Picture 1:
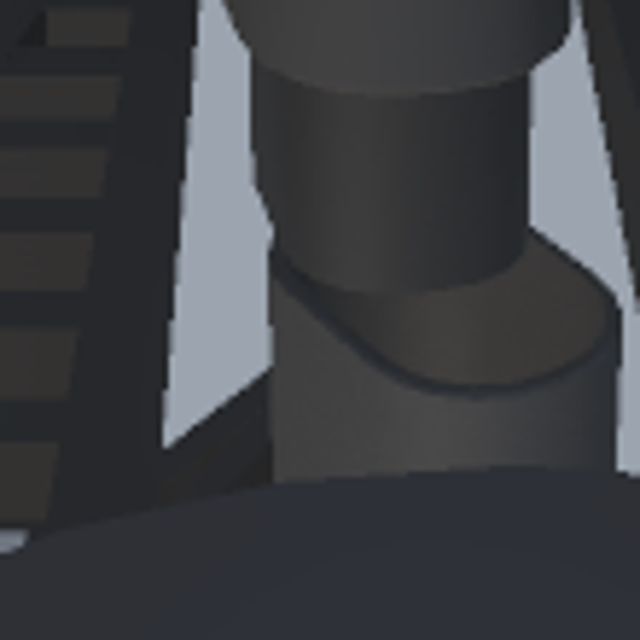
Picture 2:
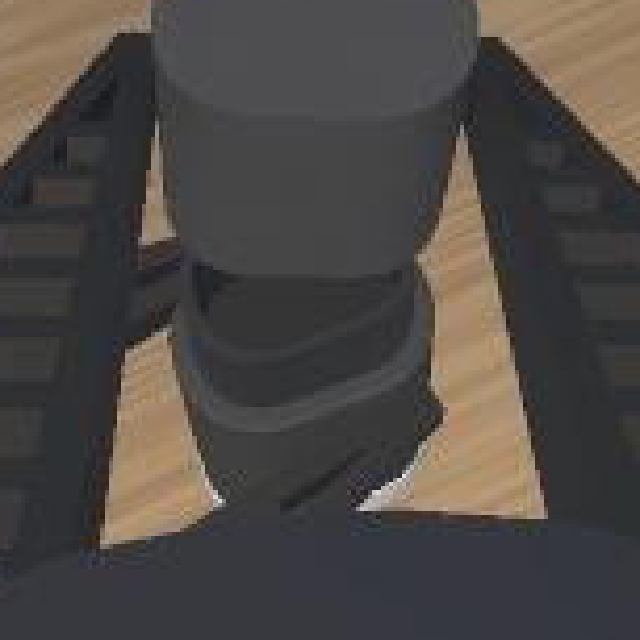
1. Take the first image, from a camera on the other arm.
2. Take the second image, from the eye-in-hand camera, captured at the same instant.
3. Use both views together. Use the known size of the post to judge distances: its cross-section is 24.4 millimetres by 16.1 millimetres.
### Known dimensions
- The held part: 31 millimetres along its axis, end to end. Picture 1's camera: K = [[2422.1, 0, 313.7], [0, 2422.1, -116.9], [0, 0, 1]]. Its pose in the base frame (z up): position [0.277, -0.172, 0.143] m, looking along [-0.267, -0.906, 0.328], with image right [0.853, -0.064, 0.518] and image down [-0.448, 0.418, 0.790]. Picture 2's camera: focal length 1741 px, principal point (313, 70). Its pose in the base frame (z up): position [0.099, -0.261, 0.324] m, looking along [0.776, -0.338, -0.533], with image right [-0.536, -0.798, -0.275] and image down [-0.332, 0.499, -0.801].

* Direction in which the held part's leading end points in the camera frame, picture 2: [-0.04, 0.52, 0.85]
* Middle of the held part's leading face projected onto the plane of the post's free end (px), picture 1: (441, 175)
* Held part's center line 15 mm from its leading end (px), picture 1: (439, 455)
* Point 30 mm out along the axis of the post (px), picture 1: (387, 579)
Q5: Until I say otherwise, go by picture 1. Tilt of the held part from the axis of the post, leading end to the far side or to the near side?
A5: Near side
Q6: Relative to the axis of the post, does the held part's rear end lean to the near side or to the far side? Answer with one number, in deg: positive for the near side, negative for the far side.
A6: -4
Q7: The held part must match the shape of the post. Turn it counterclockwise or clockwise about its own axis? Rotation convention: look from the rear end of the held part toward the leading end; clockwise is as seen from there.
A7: Counterclockwise
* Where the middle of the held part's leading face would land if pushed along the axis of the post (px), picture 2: (305, 223)
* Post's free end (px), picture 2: (297, 270)
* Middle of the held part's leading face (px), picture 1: (441, 279)
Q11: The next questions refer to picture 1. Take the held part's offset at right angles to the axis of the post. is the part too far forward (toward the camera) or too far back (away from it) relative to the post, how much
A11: too far back, 3.7 mm
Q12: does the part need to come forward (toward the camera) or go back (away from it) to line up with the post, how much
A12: forward, 3.7 mm
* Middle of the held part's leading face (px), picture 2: (303, 190)
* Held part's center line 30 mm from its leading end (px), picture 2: (315, 25)
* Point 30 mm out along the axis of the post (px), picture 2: (284, 136)
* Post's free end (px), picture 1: (385, 201)
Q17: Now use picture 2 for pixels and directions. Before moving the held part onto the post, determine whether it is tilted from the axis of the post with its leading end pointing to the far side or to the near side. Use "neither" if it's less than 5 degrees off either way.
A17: neither
